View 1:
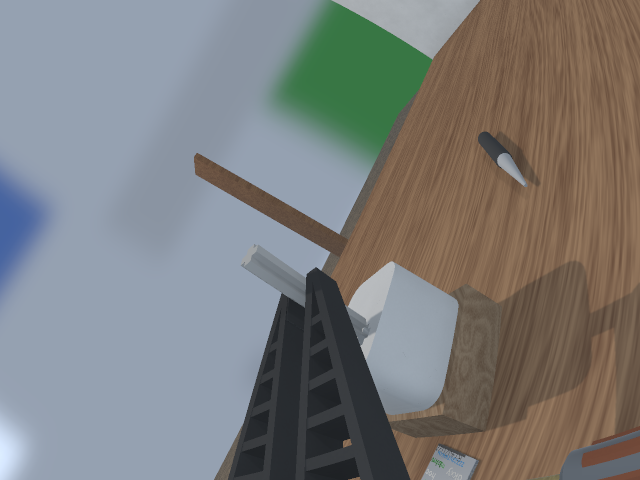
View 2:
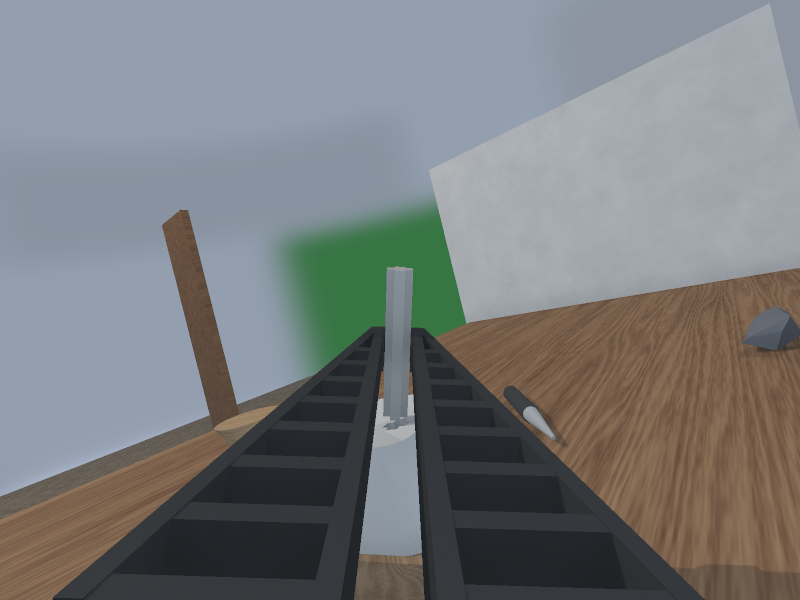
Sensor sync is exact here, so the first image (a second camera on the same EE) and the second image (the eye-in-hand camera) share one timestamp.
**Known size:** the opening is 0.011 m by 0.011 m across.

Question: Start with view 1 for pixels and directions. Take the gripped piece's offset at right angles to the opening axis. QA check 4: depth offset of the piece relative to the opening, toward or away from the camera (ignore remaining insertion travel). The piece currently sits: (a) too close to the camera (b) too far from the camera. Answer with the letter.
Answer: b
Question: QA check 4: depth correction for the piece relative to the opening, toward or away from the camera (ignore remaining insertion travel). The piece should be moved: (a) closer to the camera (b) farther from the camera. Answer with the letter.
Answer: a
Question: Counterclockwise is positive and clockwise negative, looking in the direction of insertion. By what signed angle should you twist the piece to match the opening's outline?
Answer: -23°
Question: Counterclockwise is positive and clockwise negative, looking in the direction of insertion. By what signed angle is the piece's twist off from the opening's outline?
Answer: +23°
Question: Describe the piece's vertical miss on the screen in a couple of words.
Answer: Too far up
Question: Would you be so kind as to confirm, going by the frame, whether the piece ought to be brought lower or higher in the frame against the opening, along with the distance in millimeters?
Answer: Lower, 2 mm
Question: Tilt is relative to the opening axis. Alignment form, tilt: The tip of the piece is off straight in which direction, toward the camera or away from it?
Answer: The tip is off straight by 20° away from the camera.
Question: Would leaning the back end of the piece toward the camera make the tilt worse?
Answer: Yes
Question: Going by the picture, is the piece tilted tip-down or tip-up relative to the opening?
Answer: tip-down
